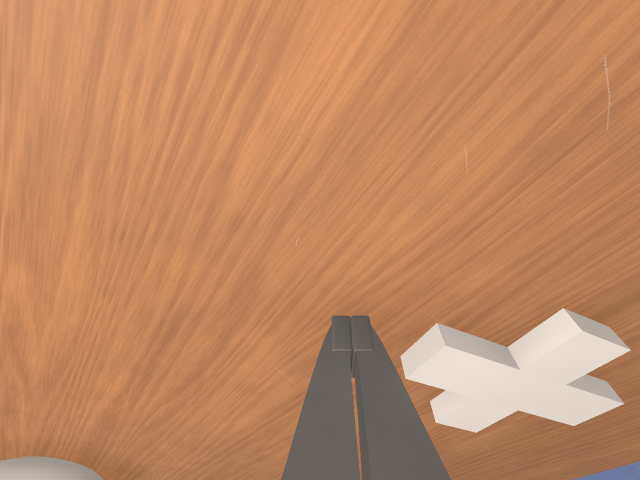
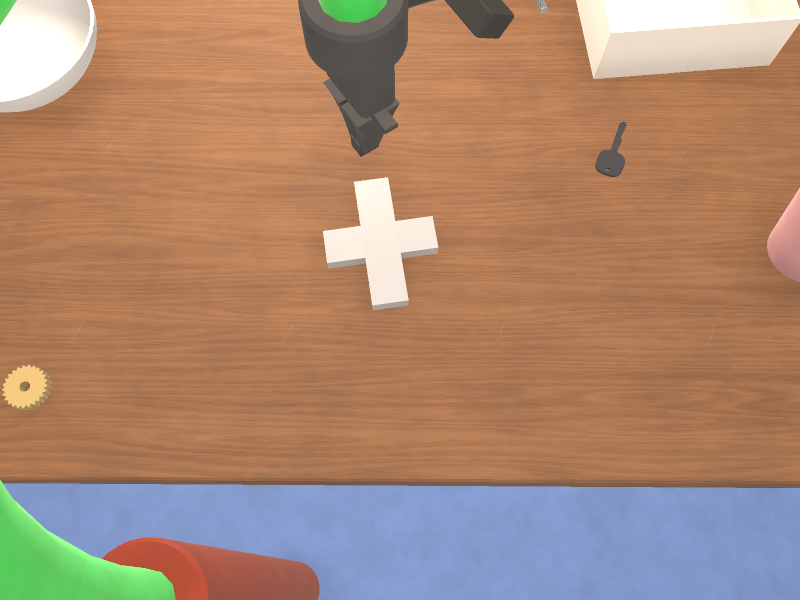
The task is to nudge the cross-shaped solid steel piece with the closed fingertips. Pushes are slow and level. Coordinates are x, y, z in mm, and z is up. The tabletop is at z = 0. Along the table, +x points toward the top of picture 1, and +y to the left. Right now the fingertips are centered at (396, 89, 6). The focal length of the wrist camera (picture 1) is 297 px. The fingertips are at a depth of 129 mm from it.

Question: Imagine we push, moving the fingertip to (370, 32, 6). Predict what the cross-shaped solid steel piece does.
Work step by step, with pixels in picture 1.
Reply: The push goes from (349, 329) to (465, 364).
In picture 1, it goes mostly right.
The center of mass is at (513, 380).
The push's line passes through the center of mass.
Pushing right, through the center of mass, slides it with almost no turn.
Answer: It slides along with almost no turn.

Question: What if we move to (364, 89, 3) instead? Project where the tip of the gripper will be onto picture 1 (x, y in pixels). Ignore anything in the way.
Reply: (345, 364)

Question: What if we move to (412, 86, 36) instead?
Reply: (369, 375)
